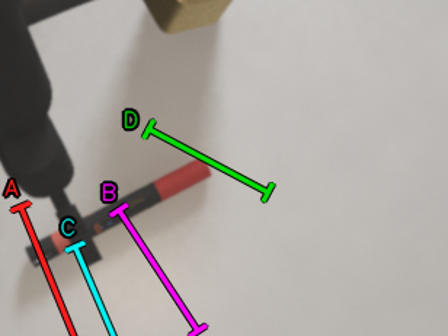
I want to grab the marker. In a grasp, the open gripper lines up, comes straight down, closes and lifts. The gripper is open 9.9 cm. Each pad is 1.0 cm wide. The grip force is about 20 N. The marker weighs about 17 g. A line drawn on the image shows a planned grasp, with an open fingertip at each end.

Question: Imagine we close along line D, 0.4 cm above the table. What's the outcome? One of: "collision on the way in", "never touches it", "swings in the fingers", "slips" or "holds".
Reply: slips
